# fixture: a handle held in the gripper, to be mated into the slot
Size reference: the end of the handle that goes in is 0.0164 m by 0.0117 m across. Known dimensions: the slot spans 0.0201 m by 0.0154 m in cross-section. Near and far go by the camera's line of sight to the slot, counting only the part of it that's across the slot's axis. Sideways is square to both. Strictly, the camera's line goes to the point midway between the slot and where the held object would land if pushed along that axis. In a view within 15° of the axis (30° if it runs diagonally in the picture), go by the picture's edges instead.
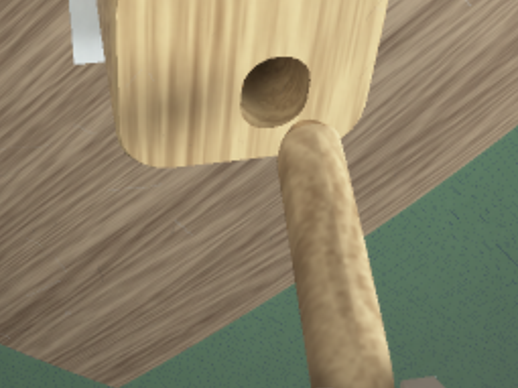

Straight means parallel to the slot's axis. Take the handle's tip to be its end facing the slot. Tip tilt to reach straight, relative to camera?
4° away from the camera.
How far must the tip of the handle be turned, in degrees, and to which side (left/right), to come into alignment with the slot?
10 degrees, left
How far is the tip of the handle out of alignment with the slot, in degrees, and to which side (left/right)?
10 degrees, right
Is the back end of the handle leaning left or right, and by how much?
Left, 10°
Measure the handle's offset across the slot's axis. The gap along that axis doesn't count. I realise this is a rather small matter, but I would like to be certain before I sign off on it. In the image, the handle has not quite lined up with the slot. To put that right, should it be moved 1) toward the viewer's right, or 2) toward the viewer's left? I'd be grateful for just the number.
2
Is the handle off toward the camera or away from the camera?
toward the camera
